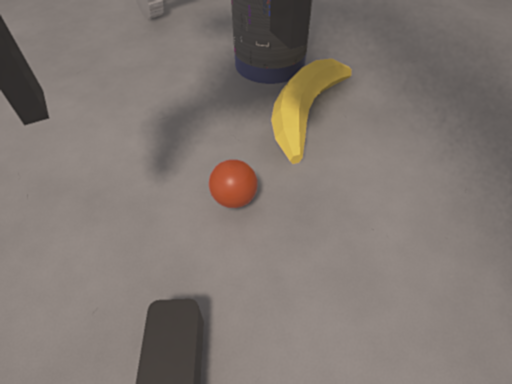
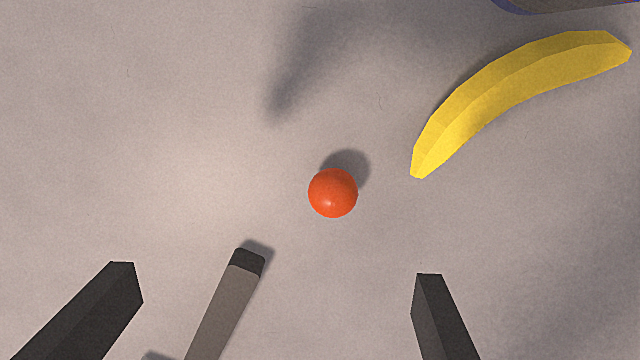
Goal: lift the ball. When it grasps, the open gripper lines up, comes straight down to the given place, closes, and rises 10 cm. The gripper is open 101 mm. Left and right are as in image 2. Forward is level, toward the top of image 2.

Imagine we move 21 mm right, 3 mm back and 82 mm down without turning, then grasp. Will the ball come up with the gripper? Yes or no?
Yes

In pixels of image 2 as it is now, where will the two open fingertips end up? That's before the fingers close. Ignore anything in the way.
[249, 195] and [418, 200]

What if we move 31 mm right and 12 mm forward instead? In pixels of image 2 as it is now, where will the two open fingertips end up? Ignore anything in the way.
[217, 258] and [507, 269]

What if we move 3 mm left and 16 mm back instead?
[139, 314] and [399, 325]

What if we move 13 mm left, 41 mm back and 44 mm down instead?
[177, 286] and [362, 294]

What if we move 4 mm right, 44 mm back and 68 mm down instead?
[222, 264] and [386, 270]
